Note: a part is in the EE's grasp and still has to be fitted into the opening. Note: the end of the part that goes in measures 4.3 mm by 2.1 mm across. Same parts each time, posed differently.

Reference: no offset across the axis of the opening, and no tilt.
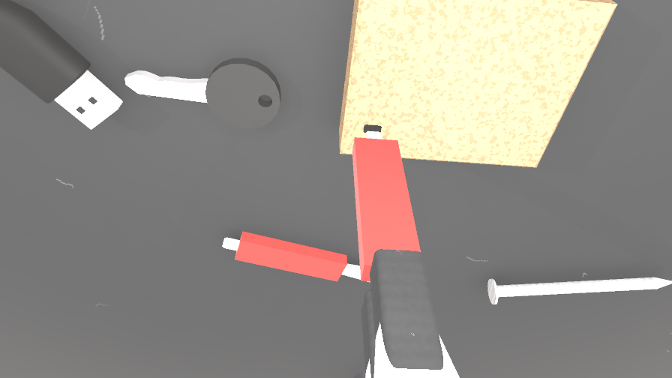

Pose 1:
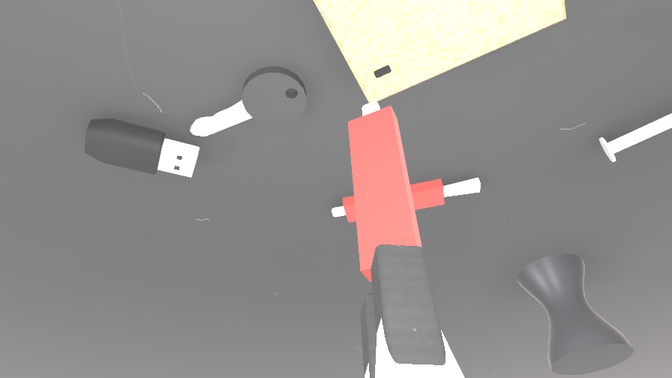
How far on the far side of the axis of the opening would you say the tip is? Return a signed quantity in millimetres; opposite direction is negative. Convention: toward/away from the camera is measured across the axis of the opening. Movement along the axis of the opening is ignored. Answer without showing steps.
-4.4
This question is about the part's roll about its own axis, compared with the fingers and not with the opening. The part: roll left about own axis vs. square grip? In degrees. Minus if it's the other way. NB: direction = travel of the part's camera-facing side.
31
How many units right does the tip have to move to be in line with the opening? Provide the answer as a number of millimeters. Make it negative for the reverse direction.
5.2
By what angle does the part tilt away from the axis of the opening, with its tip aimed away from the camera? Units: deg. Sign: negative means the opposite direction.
-2
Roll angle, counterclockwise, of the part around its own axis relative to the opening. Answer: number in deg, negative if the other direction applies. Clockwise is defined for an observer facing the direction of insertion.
-1
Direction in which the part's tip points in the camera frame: [-0.04, -0.77, 0.64]
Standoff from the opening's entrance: 19.6 mm

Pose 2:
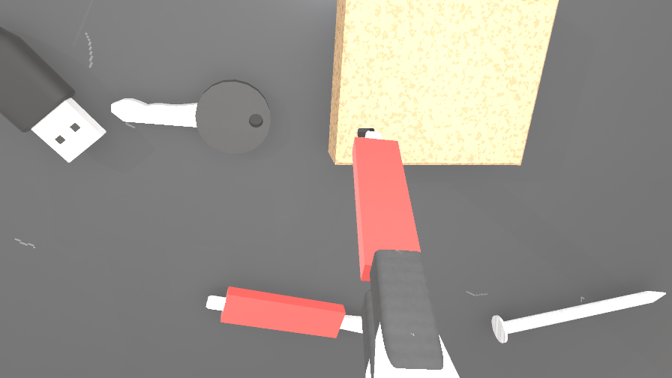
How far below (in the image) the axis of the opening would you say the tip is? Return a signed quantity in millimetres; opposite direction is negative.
-0.9
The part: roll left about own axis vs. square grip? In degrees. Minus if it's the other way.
-1
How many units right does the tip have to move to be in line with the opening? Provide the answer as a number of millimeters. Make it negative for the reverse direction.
-0.8
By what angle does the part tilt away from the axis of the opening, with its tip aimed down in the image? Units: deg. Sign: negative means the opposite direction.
-18
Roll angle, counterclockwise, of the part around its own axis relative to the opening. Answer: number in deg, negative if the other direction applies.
-1
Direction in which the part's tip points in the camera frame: [-0.01, -0.65, 0.76]
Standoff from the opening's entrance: 4.7 mm

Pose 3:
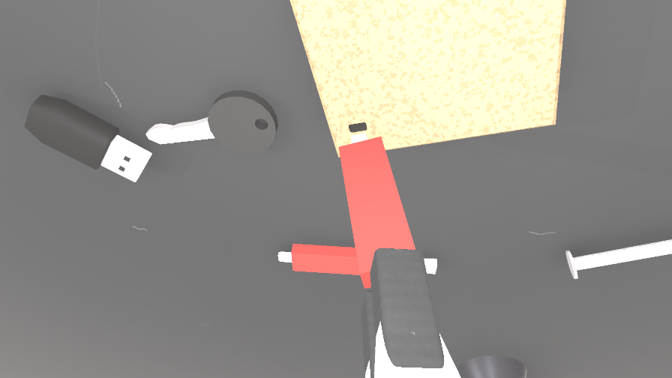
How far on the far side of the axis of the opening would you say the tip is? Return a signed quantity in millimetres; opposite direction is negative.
1.4
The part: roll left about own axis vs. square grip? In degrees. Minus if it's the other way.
19
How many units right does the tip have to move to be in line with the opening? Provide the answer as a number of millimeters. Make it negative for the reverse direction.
-0.3
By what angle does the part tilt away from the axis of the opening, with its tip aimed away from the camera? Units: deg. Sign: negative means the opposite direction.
2
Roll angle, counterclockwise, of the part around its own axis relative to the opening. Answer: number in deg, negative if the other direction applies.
-1
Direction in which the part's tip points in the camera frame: [-0.09, -0.64, 0.76]
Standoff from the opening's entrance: 2.3 mm

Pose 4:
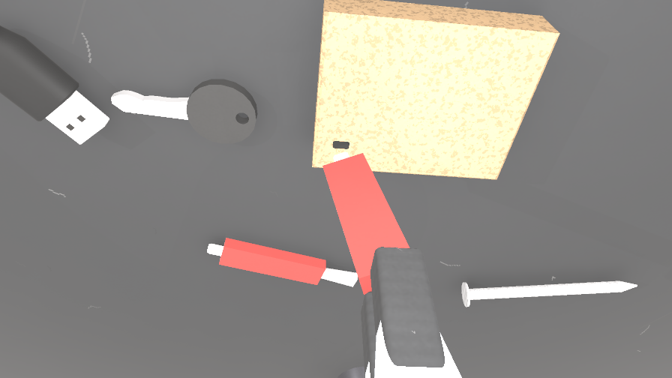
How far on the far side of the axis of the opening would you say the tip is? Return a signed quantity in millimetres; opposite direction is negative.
-2.1
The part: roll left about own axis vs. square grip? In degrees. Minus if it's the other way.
18
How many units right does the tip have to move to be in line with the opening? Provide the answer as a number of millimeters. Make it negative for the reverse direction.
0.3
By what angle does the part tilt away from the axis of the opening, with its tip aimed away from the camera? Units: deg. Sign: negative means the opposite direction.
6
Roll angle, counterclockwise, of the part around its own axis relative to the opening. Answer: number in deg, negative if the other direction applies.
19
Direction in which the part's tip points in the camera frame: [-0.19, -0.55, 0.81]
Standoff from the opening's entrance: 8.2 mm

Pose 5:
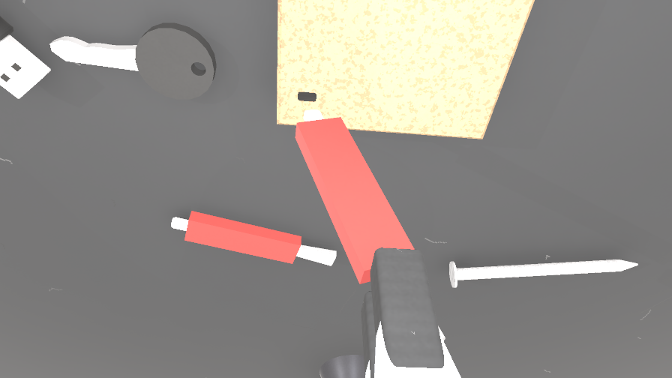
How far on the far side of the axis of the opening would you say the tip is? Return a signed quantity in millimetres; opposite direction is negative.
0.1
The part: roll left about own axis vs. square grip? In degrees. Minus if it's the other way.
0
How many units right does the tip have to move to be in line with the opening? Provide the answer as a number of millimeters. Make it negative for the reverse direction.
-1.2
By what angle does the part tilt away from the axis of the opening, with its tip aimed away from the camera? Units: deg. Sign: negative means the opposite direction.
-8
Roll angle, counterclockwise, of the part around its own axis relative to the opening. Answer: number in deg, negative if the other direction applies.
-1
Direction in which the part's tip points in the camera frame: [-0.34, -0.73, 0.59]
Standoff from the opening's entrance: 7.5 mm

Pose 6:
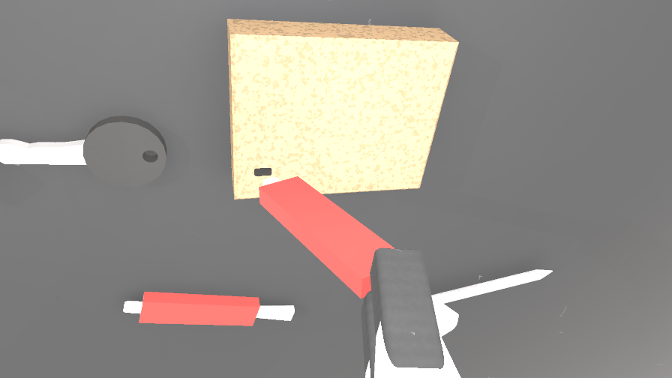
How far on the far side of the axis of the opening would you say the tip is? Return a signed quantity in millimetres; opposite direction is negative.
-1.7
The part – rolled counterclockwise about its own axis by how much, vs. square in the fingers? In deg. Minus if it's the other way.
-4
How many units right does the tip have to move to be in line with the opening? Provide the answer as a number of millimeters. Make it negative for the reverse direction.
-0.9
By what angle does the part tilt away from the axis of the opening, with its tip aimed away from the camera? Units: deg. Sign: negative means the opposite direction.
5
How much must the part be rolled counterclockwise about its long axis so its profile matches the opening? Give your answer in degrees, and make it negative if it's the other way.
-2
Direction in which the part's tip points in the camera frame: [-0.57, -0.40, 0.71]
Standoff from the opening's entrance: 7.1 mm

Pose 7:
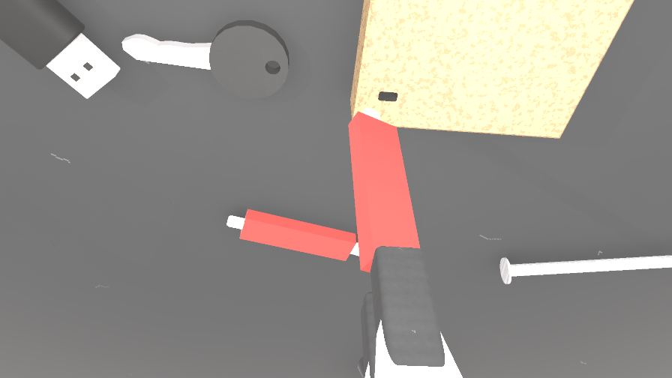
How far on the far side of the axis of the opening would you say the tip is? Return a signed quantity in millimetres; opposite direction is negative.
2.2
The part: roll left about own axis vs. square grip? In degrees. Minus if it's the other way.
-22
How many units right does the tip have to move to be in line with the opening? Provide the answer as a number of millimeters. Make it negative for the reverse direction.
5.0
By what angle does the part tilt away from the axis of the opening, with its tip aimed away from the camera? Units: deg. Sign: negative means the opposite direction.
-6
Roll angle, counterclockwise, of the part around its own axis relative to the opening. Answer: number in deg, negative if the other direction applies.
-23
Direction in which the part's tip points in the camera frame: [-0.04, -0.75, 0.67]
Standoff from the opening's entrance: 1.7 mm
